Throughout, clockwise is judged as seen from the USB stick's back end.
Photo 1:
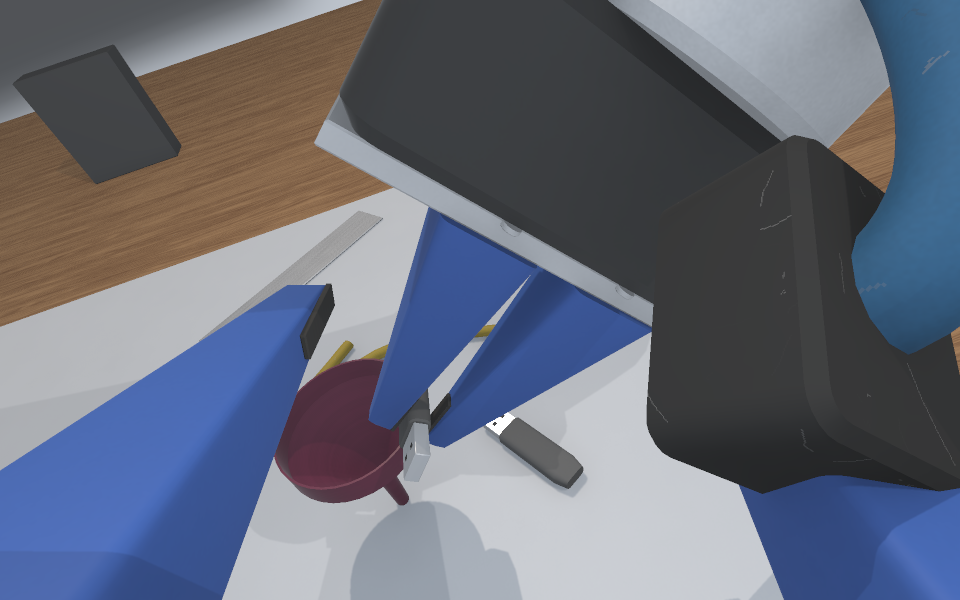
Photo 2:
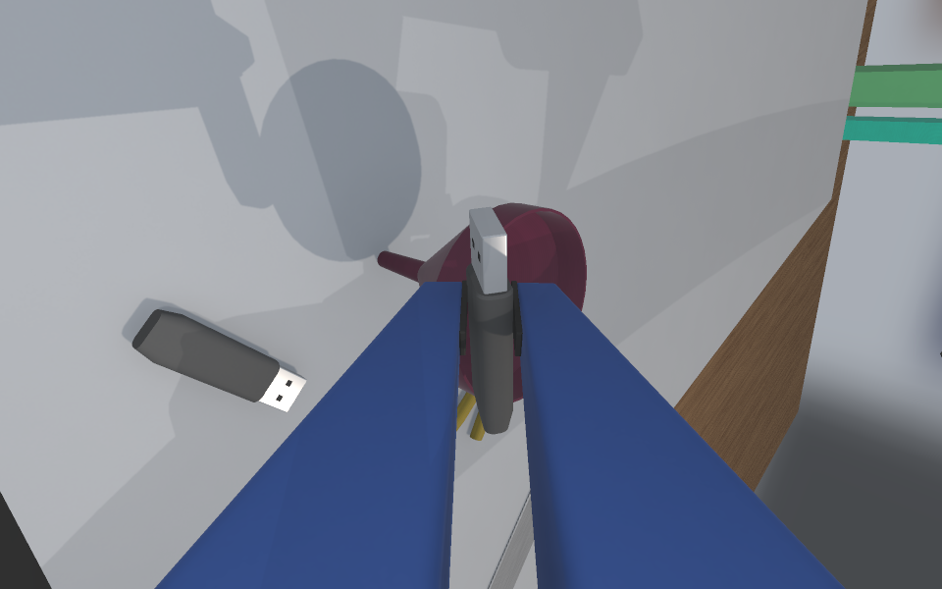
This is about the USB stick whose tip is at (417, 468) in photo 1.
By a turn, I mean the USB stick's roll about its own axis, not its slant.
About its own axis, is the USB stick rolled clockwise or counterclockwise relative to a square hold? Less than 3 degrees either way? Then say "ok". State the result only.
clockwise

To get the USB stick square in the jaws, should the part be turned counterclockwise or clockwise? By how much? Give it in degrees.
counterclockwise, 12 degrees

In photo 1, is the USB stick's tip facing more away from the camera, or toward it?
toward
